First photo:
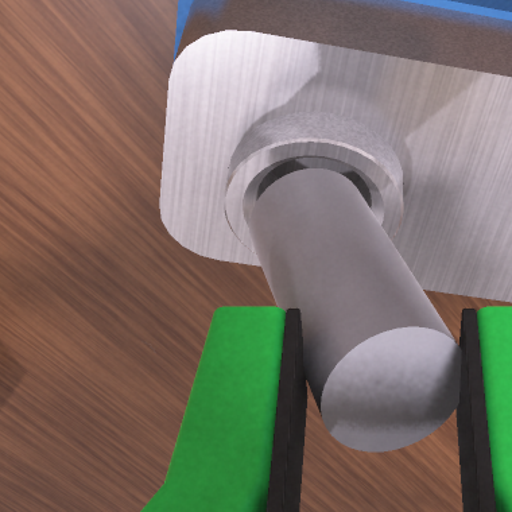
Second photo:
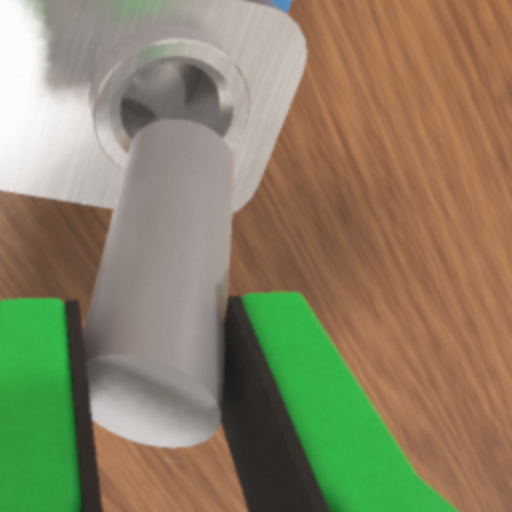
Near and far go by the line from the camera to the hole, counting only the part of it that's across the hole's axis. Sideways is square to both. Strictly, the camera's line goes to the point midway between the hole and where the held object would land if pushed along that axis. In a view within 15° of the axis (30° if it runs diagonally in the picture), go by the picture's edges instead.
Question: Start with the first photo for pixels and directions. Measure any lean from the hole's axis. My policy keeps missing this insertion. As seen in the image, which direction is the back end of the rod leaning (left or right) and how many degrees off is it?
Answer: Right, 17 degrees
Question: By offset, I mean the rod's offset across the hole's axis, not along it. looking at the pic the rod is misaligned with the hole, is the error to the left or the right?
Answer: to the left
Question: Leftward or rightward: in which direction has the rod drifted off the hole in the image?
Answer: Leftward
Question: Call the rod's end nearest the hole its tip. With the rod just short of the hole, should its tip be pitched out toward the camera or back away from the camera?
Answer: Out toward the camera
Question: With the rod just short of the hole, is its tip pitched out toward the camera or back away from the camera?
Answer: Back away from the camera
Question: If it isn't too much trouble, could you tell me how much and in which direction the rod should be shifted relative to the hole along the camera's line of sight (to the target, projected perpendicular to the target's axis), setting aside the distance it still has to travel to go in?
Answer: 4.5 mm away from the camera
